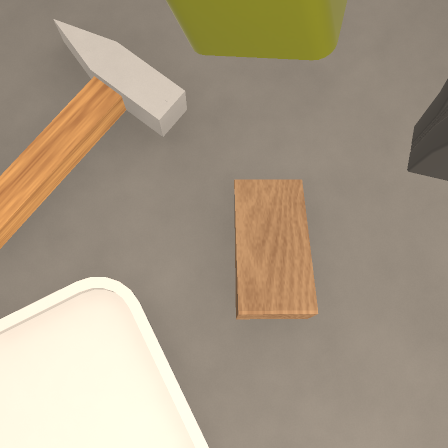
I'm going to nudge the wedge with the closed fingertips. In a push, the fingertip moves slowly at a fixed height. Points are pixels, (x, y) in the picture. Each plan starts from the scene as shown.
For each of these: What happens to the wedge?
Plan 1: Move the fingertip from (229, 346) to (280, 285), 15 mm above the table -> It slides, and turns counterclockwise by about 10° (seen from above).
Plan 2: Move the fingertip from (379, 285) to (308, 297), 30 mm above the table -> It slides, and turns clockwise by about 15° (seen from above).
